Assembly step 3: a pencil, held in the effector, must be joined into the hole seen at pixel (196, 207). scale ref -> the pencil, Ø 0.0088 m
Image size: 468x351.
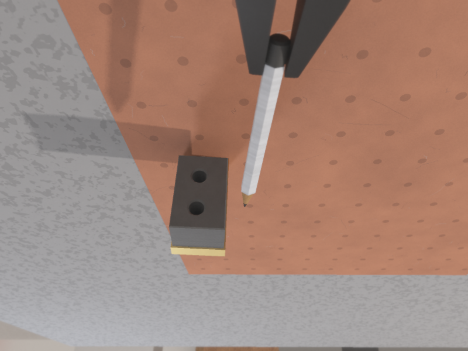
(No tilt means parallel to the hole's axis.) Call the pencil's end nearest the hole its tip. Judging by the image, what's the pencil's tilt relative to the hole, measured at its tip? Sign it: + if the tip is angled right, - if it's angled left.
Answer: -3°
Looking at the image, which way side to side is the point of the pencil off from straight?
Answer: Left
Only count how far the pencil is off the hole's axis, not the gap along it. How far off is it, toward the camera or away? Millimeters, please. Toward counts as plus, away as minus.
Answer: +1.8 mm
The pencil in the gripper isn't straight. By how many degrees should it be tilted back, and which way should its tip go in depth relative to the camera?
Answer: 8°, tip away from the camera
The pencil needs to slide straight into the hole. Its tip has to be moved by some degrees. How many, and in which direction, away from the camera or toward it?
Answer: 8 degrees, away from the camera.
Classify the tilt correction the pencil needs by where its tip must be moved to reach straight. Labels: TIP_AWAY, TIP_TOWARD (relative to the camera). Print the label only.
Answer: TIP_AWAY
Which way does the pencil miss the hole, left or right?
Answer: right
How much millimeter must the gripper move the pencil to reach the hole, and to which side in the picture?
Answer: 28.0 mm to the left
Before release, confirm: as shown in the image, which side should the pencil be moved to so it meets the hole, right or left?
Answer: Left
